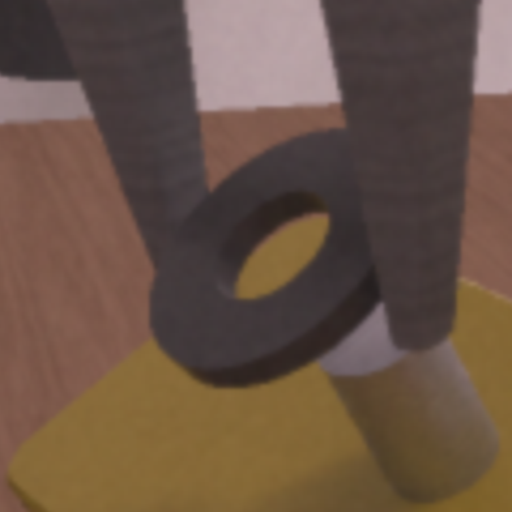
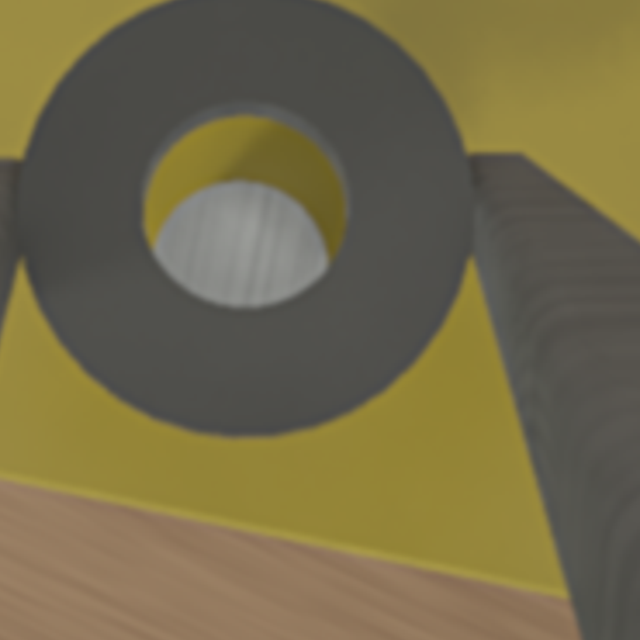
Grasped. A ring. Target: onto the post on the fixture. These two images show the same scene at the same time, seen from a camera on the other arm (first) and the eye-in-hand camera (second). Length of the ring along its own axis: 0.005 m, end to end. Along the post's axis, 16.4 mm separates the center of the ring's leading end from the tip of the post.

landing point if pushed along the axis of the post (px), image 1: [343, 357]
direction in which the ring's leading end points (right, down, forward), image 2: [0.00, 0.27, 0.96]
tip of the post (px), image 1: [373, 331]
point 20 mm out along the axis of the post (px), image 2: [231, 278]
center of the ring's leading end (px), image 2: [245, 213]
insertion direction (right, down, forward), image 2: [0.03, 0.08, 1.00]
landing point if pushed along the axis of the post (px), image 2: [250, 213]

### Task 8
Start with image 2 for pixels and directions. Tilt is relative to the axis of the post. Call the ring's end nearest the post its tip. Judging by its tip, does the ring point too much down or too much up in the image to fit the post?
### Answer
down

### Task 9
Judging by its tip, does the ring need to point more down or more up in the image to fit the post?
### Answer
up

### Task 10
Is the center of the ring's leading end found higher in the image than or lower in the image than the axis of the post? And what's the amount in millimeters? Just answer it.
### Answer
5.4 mm higher

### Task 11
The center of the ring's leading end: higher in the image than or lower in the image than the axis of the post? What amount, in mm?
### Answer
5.4 mm higher
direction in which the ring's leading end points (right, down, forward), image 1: [0.51, 0.61, 0.61]
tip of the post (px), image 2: [239, 269]
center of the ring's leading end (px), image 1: [291, 266]
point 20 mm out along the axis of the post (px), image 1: [311, 219]
